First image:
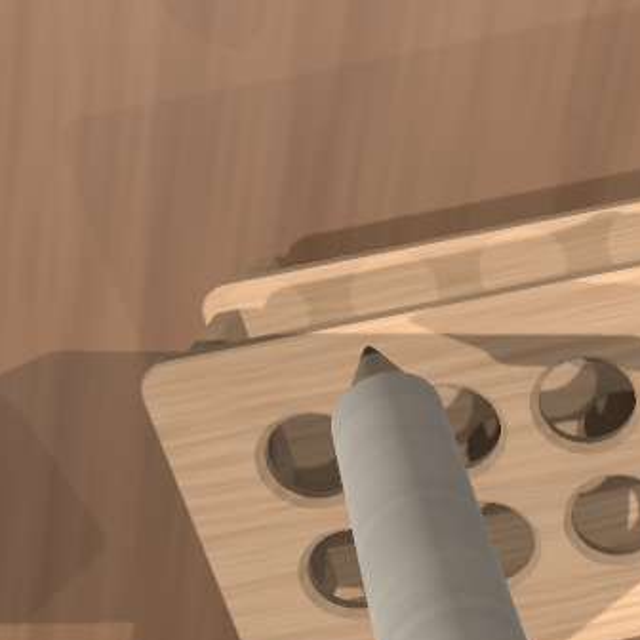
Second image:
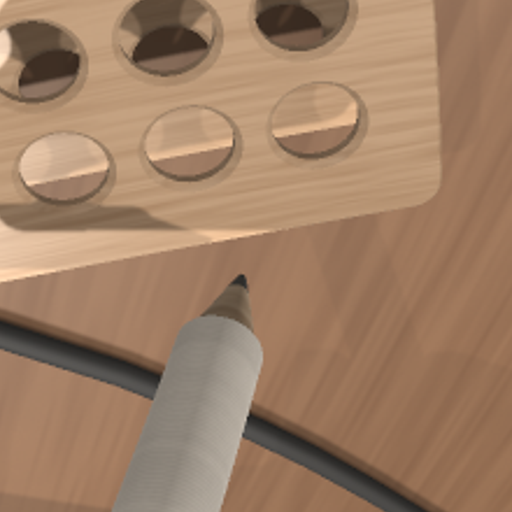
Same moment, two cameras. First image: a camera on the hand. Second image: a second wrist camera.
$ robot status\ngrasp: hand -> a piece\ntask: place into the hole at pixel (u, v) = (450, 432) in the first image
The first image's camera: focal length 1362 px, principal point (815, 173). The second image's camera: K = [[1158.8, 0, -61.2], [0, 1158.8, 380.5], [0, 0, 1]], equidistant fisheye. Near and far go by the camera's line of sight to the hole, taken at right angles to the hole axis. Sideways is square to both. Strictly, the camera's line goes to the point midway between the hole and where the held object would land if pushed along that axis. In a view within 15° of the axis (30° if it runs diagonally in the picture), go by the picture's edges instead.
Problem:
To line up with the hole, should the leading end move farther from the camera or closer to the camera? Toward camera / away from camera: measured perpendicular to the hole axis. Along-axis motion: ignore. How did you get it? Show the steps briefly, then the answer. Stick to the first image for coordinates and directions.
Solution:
The first image: leading end at (368, 350), hole at (450, 432)
The second image: leading end at (242, 277), hole at (191, 149)
Let g be the gap along the axis, d the offset away from the first image's camera, and s the offset to the right in the first image
s ≈ -12.0 mm
In the first image it looks -6.3 mm out along the axis: 0.52 g + 0.85 d + 0.06 s = -6.3
In the second image it looks 17.8 mm out along the axis: 0.58 g - 0.67 d - 0.46 s = 17.8
Solving: g = 8.0 mm, d = -11.4 mm
Final answer: Farther
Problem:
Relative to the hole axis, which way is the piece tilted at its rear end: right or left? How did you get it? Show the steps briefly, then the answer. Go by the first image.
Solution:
Leading end at (368, 350)
30 mm back along its center line: (411, 501)
If it were straight, that would be at (295, 503)
The difference has a component of 107.3 px right
At about 11.24 px/mm, that's 107.3 / 11.24 = 9.5 mm
Its rear end leans asin(9.5 / 30) = 18° that way, so its leading end points left
Final answer: Right
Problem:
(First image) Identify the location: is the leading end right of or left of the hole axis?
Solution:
Left
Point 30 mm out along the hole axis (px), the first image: (401, 587)
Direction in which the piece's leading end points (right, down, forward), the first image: [-0.41, -0.36, 0.84]
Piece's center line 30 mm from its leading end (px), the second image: (191, 435)
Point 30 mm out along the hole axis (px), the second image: (222, 307)
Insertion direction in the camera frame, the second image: [0.05, -0.72, 0.69]
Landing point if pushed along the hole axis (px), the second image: (233, 240)
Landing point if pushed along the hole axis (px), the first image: (383, 319)
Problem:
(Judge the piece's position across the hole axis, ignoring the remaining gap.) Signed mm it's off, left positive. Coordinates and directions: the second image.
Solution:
-3.0 mm
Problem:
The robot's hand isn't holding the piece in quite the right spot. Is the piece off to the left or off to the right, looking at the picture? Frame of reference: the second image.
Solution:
It's off to the right.
